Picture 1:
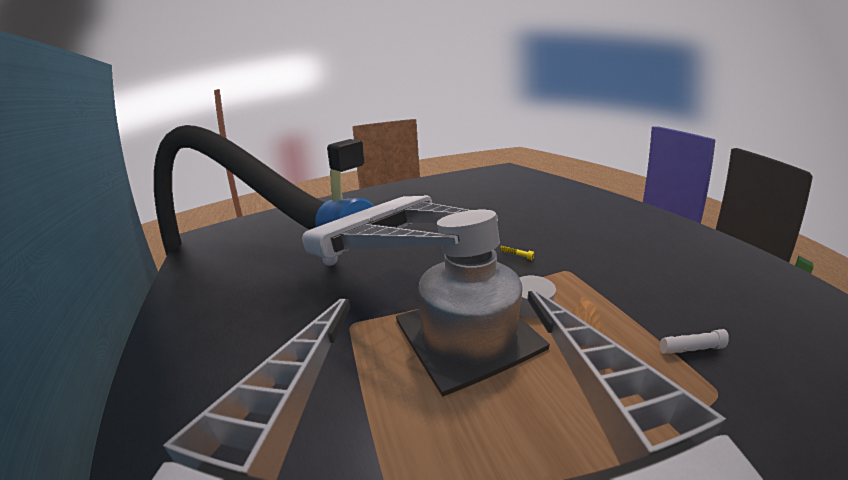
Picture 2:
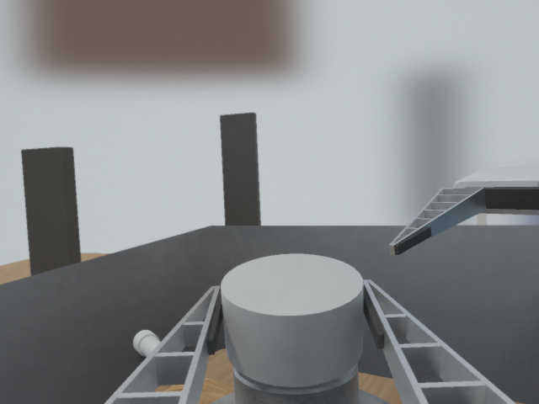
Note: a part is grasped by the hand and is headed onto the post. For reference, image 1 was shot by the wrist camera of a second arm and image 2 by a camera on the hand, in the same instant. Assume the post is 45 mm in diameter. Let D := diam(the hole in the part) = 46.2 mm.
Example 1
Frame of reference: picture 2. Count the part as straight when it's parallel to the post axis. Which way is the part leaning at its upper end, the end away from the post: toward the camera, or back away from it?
Toward the camera
